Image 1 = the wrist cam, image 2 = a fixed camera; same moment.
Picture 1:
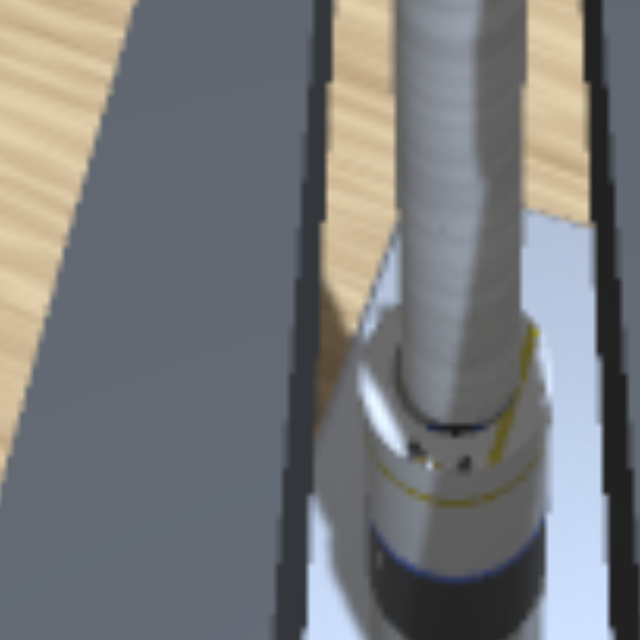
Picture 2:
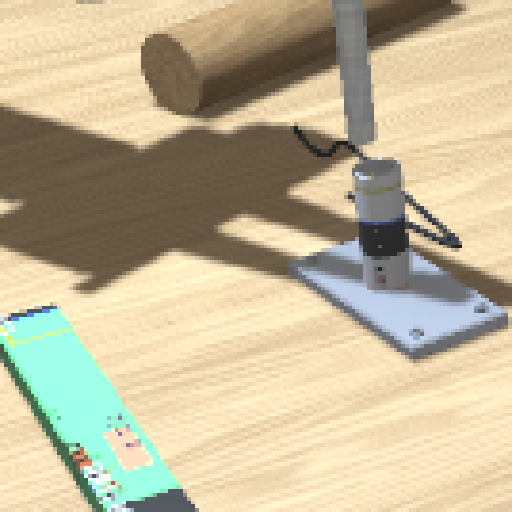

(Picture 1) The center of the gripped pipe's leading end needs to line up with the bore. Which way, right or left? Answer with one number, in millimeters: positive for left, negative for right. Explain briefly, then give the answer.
Tip at (460, 365), bore at (456, 371)
Gap along the axis ≈ 7.8 mm
Pushed straight in, it lands at (460, 428)
Its miss has a component of 4.0 px right
Scale that way ≈ 13.81 px/mm
Offset = 4.0 / 13.81 = 0.3 mm
So: 0.3
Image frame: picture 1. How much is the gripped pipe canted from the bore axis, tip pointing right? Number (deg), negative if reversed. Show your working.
Tip at (460, 365)
30 mm back along its center line: (459, 93)
If it were straight, that would be at (460, 93)
The difference has a component of 1.2 px left
At about 15.81 px/mm, that's 1.2 / 15.81 = 0.1 mm
Its top leans asin(0.1 / 30) = 0° that way
So: 0
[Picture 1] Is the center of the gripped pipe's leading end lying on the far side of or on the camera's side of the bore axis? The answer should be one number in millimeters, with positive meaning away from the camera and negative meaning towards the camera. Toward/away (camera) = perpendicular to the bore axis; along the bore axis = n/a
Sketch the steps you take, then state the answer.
Picture 1: tip at (460, 365), bore at (456, 371)
Picture 2: tip at (362, 139), bore at (376, 167)
Let g be the gap along the axis, d the offset away from picture 1's camera, and s the offset to the right in picture 1
s ≈ 0.3 mm
In picture 1 it looks 0.3 mm out along the axis: 0.51 g + 0.86 d = 0.3
In picture 2 it looks 8.2 mm out along the axis: 0.91 g - 0.29 d - 0.3 s = 8.2
Solving: g = 7.8 mm, d = -4.3 mm
So: -4.3
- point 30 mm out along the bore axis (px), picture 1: (456, 112)
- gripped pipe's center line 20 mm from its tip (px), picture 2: (355, 75)
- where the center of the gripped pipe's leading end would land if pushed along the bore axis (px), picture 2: (364, 164)
